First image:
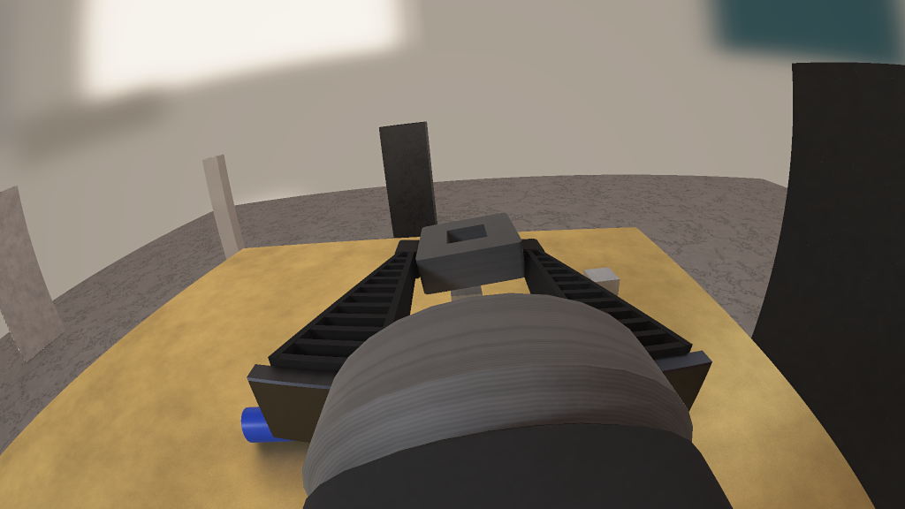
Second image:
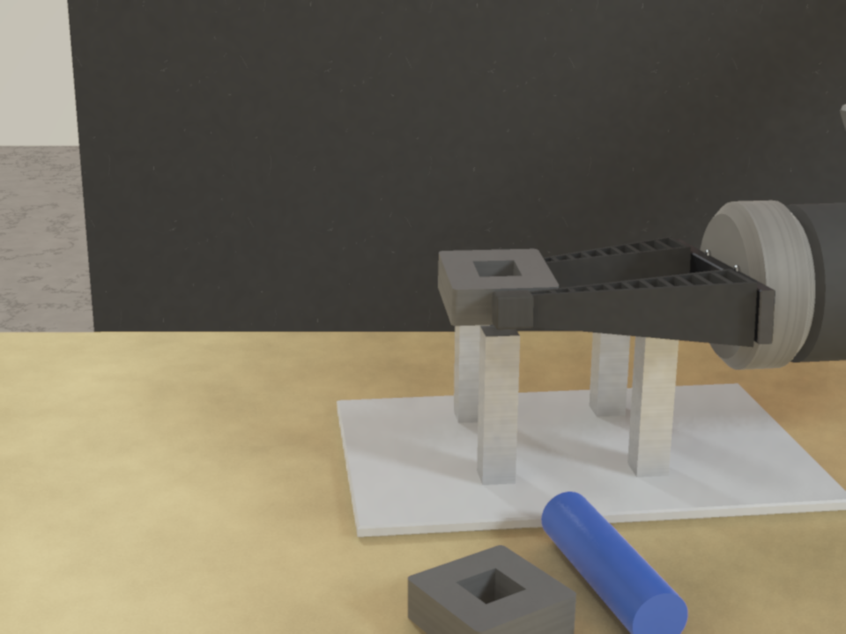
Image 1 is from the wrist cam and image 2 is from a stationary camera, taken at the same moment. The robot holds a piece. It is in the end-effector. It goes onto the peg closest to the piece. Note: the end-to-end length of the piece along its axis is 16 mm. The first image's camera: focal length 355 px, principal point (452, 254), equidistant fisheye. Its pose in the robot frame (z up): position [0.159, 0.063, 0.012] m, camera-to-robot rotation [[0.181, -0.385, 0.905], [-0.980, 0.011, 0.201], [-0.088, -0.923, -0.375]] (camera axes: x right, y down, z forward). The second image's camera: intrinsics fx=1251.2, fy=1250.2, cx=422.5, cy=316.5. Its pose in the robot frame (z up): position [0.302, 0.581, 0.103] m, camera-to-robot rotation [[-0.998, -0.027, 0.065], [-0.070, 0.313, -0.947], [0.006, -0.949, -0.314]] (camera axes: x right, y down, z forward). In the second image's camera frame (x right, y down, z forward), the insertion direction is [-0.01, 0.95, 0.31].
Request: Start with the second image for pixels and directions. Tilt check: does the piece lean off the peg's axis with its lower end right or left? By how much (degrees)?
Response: left, 1°

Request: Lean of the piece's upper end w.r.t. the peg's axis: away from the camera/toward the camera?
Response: toward

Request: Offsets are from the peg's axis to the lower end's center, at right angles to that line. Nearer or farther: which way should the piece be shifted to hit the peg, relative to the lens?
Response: Nearer

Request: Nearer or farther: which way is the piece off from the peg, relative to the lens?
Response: Farther
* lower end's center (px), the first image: (472, 265)
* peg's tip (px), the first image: (465, 287)
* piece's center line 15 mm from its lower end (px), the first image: (466, 235)
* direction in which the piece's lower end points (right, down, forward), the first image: [0.18, 0.91, 0.38]
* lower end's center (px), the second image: (495, 303)
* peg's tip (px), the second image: (499, 330)
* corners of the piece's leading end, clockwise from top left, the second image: (437, 285), (535, 282), (557, 323), (451, 326)
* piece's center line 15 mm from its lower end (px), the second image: (497, 270)
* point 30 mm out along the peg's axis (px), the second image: (501, 261)
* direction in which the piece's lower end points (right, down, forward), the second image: [-0.02, 0.91, 0.40]
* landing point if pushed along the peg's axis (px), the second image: (494, 328)
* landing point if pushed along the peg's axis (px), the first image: (473, 285)

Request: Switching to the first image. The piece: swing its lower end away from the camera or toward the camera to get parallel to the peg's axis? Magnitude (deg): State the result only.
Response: 0°

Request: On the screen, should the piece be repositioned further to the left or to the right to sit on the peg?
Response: It should be repositioned further to the left.

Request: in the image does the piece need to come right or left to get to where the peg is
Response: left
